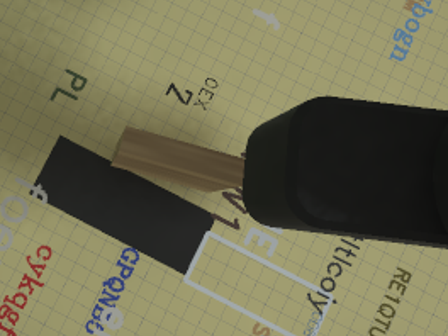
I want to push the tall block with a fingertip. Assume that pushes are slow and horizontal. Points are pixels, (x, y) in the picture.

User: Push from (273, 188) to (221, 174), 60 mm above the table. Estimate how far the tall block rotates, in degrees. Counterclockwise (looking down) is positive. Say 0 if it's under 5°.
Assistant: 0
